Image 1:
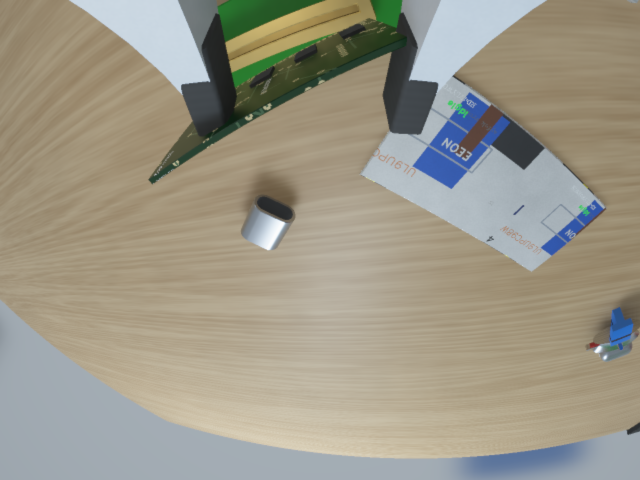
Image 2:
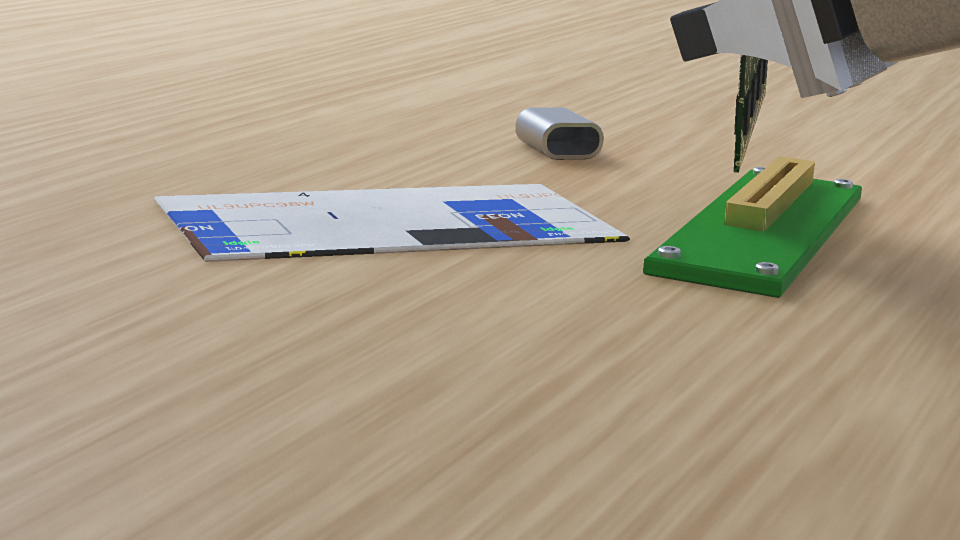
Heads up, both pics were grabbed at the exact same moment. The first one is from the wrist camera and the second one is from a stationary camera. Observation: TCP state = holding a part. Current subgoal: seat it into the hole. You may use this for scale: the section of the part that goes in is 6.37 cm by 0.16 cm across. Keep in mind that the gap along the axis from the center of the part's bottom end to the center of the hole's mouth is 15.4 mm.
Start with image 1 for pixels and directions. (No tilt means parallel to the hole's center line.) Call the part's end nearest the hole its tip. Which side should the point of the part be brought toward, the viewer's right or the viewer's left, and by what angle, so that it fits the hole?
The viewer's right, 11.3°

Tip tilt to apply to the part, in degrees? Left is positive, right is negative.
-11.3°

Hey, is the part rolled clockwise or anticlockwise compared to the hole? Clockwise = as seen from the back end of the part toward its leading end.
anticlockwise

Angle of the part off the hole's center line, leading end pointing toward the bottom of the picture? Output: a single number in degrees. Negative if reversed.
4.1

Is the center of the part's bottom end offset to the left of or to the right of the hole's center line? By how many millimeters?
right, 7.3 mm

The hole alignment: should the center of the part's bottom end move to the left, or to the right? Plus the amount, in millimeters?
left, 7.3 mm

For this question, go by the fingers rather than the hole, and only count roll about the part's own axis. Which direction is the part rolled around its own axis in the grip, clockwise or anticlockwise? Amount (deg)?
anticlockwise, 28.2 degrees

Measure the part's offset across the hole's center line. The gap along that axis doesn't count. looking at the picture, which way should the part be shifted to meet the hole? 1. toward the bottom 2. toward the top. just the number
2
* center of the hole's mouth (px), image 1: (272, 37)
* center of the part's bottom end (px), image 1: (281, 63)
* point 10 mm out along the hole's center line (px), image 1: (264, 43)
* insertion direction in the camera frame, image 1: [0.17, -0.70, 0.69]
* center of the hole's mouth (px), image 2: (773, 180)
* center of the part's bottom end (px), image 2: (750, 131)
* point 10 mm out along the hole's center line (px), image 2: (777, 149)
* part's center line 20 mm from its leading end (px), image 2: (754, 70)
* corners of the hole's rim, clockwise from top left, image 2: (745, 201), (790, 160), (798, 162), (754, 202)
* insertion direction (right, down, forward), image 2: [-0.07, 0.96, 0.29]
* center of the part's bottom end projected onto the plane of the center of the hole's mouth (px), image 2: (744, 179)
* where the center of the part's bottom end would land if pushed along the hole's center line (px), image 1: (292, 52)
